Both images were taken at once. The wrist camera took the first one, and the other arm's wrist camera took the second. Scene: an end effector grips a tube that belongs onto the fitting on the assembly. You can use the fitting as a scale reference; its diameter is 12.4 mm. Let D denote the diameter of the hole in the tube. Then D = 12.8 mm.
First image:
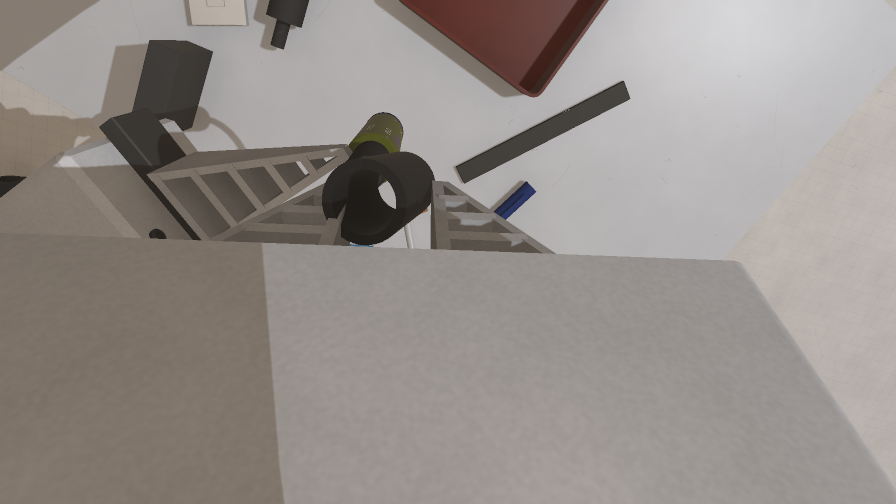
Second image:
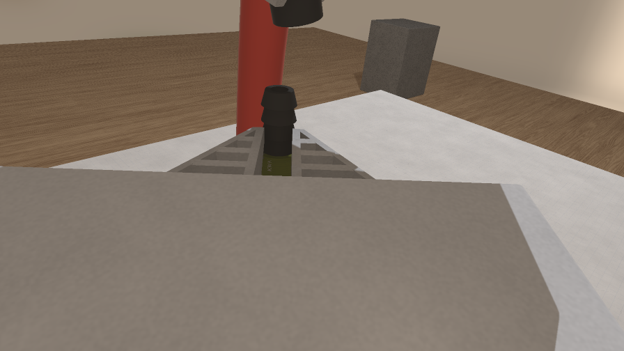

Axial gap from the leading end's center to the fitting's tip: 20.8 mm
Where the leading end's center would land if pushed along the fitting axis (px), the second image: [295, 81]
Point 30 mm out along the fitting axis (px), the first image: [355, 195]
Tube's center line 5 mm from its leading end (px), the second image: [295, 3]
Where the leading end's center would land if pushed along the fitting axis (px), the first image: [404, 170]

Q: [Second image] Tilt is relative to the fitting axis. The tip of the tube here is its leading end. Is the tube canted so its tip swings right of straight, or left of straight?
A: Right

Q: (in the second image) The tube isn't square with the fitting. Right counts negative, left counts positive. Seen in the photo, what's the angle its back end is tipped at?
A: 11.3°
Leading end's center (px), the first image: [402, 185]
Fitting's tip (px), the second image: [279, 89]
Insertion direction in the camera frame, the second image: [-0.06, 0.87, 0.50]
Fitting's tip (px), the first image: [365, 172]
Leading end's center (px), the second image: [298, 19]

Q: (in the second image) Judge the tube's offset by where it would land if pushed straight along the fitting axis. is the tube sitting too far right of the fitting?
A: yes

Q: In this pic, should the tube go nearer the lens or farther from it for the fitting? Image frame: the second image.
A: Nearer

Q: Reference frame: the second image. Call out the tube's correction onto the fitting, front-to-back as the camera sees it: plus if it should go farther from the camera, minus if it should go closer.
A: -9.5 mm
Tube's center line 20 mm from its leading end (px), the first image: [382, 194]
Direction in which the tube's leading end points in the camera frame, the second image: [0.13, 0.80, 0.59]

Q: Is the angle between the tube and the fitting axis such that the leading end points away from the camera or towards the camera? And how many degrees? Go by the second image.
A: Away, 6.4 degrees

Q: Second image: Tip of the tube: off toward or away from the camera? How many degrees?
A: Away, 6.4°

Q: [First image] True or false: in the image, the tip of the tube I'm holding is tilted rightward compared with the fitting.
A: True
